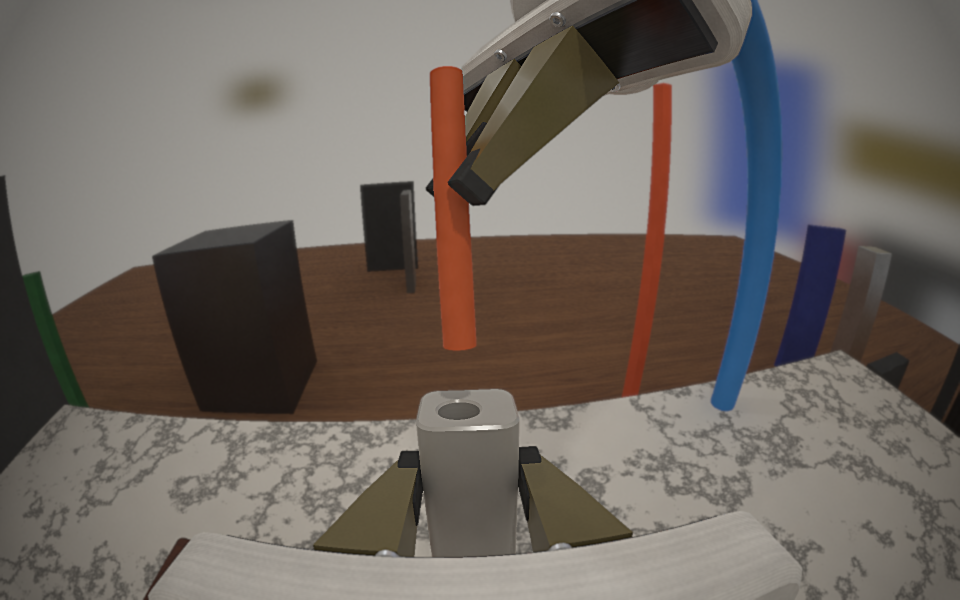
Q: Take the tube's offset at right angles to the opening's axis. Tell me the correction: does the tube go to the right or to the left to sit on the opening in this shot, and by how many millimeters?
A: To the left, 1.2 millimeters
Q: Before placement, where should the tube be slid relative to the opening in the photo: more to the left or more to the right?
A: It should be slid more to the left.
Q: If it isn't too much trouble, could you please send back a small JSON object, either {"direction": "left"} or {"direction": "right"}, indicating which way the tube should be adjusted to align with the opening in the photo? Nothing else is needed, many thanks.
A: {"direction": "left"}
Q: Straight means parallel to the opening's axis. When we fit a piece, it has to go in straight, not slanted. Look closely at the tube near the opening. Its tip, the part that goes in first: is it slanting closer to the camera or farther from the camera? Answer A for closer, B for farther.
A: A
